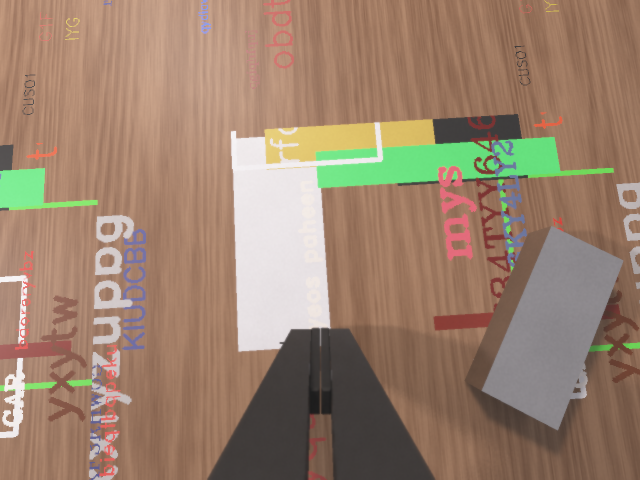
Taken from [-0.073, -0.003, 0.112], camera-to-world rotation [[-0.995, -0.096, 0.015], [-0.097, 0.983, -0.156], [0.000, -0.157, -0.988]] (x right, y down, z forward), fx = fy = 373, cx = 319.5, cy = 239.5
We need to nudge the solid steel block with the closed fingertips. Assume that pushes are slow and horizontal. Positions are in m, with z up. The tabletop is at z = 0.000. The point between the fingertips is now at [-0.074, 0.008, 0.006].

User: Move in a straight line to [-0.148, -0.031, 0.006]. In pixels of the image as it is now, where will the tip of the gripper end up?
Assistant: [586, 225]

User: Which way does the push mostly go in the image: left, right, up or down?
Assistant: right

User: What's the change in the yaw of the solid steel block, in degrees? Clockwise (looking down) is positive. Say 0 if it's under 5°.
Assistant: 31
